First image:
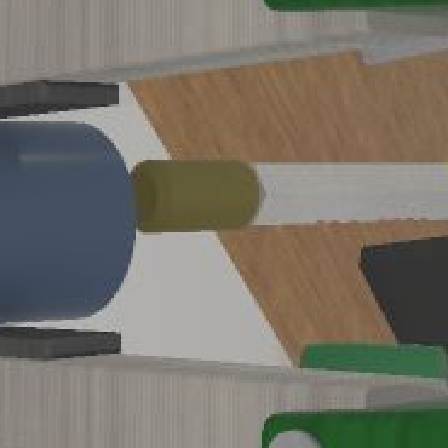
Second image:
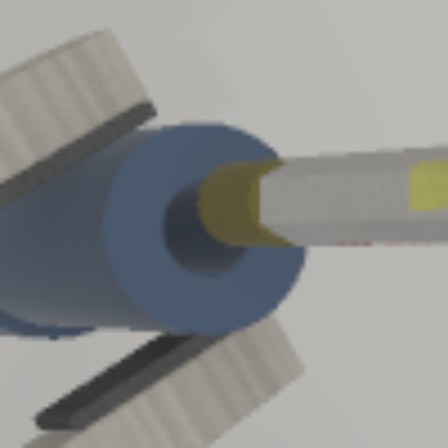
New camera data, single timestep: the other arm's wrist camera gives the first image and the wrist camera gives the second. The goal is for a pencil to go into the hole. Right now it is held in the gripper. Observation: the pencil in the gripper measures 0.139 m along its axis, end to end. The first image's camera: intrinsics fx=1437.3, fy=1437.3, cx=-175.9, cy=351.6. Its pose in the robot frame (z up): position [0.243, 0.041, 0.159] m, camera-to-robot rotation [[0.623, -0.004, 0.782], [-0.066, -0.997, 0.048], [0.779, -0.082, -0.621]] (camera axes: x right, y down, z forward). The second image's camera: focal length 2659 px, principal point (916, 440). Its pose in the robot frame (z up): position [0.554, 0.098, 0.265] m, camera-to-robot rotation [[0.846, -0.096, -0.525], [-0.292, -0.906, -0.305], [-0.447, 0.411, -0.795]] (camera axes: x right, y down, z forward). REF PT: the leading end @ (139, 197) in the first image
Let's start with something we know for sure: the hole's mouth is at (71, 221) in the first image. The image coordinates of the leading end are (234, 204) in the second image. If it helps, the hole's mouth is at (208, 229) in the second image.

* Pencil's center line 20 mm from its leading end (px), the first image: (282, 194)
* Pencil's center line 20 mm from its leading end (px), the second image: (324, 200)
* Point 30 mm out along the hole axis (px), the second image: (340, 225)
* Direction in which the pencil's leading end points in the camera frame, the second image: [-0.58, -0.05, 0.81]
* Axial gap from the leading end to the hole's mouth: 9.0 mm
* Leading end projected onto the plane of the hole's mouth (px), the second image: (198, 206)
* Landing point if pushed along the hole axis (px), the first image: (69, 198)
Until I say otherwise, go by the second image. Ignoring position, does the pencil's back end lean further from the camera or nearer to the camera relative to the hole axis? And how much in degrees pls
0.0°
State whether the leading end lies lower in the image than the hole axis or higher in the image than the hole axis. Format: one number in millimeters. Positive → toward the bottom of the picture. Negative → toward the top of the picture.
-2.1
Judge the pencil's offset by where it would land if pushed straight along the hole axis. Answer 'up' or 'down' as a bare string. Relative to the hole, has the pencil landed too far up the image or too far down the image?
up
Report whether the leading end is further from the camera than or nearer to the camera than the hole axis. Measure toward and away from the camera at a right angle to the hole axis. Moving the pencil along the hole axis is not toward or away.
Nearer
